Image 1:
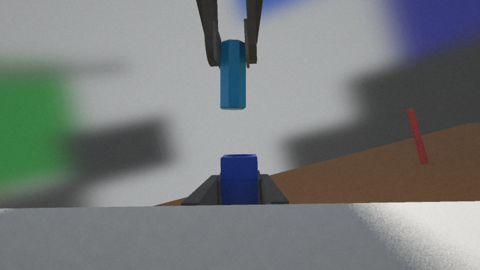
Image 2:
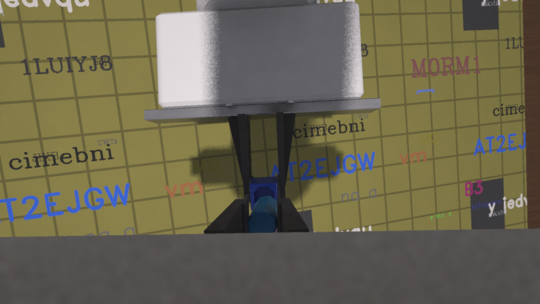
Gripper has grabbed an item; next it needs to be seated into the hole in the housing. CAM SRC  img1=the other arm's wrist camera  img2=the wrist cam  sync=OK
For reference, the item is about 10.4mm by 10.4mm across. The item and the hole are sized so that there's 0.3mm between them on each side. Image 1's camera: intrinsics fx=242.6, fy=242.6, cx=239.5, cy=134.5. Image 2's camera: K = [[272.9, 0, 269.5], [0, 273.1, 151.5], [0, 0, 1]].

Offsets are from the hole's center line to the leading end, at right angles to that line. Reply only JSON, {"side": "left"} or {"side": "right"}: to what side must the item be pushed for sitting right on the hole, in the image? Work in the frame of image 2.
{"side": "left"}
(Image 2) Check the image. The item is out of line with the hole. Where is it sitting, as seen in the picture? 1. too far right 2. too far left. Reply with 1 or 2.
1
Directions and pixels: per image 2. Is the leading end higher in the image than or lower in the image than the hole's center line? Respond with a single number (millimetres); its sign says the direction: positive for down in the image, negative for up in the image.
0
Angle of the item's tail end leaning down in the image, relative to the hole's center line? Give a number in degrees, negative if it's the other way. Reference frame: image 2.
-1
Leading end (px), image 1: (232, 109)
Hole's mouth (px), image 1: (239, 155)
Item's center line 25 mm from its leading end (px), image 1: (232, 48)
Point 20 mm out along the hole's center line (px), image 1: (238, 107)
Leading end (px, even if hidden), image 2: (266, 207)
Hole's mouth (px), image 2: (263, 196)
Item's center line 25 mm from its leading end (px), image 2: (262, 223)
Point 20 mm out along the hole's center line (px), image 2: (261, 206)
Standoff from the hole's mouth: 19 mm
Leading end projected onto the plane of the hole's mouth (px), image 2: (268, 197)
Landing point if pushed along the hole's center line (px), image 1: (233, 155)
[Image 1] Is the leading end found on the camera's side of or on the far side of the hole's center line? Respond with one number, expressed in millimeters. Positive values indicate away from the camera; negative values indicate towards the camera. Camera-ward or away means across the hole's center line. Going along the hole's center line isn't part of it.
1
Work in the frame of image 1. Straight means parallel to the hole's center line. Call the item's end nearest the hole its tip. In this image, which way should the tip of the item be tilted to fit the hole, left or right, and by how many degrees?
Right, 2 degrees
